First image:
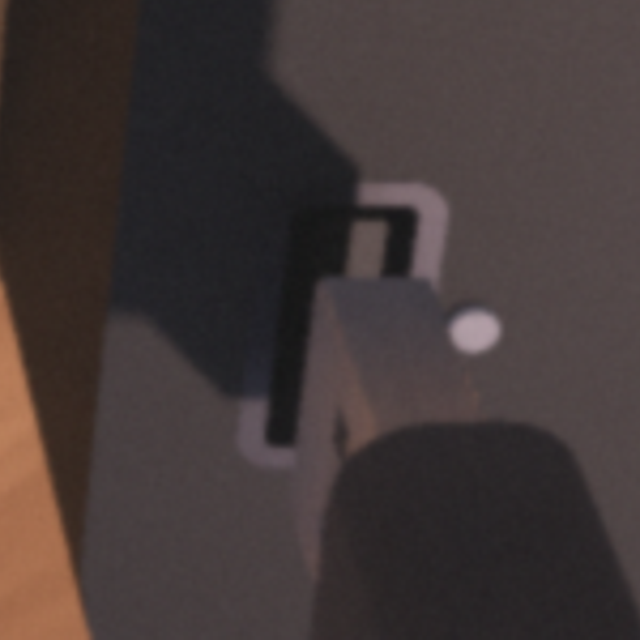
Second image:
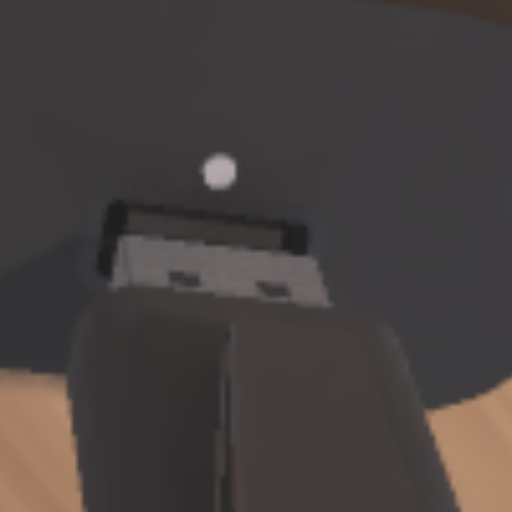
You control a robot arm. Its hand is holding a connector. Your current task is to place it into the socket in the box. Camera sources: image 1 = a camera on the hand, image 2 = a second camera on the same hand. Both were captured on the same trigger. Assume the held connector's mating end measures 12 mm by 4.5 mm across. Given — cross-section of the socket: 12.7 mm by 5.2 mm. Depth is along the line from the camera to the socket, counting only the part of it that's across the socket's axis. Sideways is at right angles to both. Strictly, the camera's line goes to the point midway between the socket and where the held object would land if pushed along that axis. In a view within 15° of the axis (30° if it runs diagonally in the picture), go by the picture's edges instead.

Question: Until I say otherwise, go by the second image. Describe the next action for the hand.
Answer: It's lined up and straight, so guide it straight in.
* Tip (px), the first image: [357, 390]
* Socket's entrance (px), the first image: [340, 327]
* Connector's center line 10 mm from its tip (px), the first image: [419, 565]
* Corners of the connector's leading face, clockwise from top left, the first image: [316, 274], [430, 272], [396, 503], [286, 505]
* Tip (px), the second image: [211, 278]
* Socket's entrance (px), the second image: [203, 250]
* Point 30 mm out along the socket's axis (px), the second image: [261, 492]
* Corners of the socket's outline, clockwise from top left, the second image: [108, 198], [312, 224], [296, 300], [93, 276]
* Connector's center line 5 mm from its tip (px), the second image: [220, 314]
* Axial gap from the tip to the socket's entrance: 0.0036 m
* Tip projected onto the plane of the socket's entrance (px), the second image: [205, 252]
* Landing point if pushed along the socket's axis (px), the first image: [336, 330]
